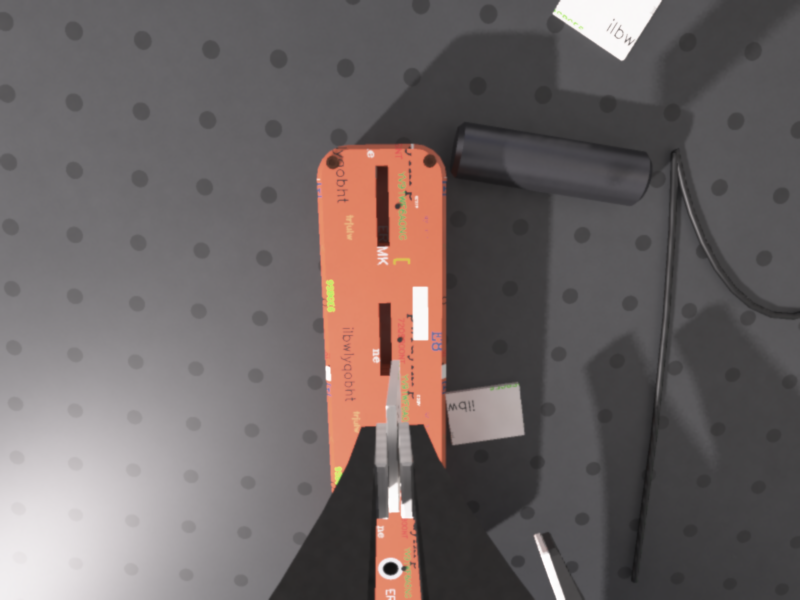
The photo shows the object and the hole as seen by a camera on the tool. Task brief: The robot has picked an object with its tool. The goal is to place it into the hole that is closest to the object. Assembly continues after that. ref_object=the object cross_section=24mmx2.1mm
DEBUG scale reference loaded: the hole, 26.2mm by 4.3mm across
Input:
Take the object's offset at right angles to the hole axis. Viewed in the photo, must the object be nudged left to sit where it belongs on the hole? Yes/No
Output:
Yes
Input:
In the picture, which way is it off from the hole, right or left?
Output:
right
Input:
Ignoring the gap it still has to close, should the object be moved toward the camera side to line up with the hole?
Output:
Yes
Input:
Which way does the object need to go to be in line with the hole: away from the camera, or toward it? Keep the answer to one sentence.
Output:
It needs to go toward the camera.
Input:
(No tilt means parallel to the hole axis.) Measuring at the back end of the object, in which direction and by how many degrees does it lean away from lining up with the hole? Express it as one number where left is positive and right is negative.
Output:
+2°
